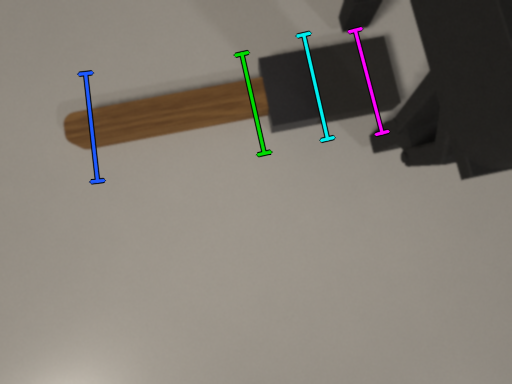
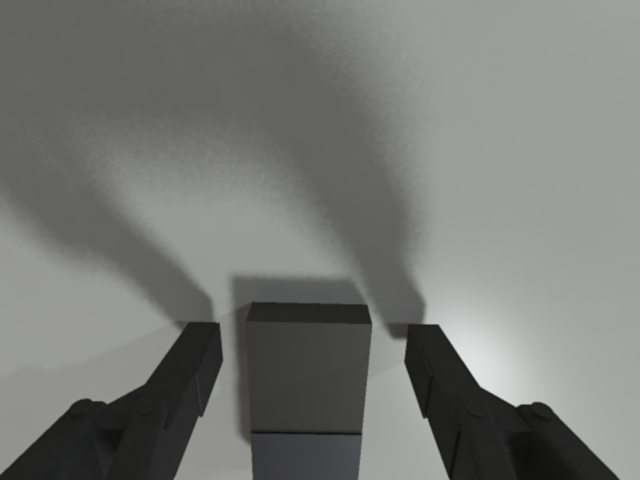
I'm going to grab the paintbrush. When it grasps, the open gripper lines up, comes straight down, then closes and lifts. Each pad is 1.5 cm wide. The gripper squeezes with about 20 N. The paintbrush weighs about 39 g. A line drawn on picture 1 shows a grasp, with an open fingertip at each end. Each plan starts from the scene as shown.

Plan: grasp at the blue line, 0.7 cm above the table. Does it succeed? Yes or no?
Yes

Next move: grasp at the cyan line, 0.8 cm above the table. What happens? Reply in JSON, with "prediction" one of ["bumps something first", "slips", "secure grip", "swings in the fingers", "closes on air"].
{"prediction": "secure grip"}
